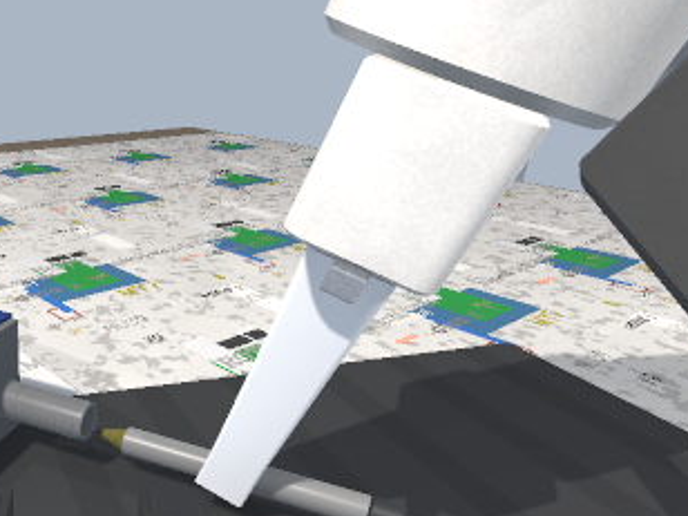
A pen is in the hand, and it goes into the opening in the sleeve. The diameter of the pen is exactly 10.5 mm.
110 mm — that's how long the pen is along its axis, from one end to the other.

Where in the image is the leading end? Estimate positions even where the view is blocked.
(96, 431)
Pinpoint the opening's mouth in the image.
(89, 421)
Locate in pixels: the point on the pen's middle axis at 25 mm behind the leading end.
(156, 448)
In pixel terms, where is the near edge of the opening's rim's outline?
(83, 420)
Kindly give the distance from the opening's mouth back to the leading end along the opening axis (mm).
0.2
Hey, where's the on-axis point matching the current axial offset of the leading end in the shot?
(89, 422)
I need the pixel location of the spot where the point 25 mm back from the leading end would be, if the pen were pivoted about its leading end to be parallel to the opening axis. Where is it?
(156, 448)
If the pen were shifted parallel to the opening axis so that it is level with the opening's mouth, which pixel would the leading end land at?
(95, 430)
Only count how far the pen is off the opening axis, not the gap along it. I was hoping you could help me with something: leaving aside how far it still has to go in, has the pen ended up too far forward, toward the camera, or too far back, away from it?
back
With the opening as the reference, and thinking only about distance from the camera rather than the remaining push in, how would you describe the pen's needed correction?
Closer to the camera
